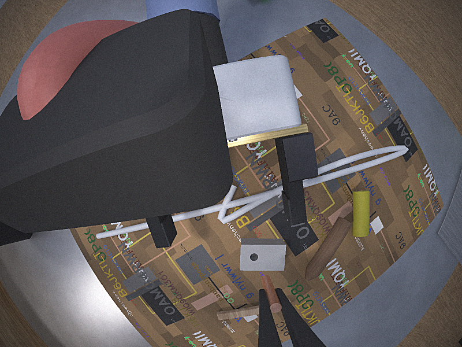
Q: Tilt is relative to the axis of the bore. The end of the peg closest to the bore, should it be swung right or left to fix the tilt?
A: It should be swung right.
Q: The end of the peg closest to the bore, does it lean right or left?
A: It leans left.
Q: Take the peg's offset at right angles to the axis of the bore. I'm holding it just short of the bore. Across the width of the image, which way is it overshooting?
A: To the right.
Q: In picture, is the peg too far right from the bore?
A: Yes
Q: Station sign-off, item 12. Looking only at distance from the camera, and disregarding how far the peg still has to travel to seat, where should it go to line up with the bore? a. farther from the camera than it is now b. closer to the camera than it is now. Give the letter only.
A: a
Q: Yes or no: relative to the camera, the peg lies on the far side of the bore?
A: No
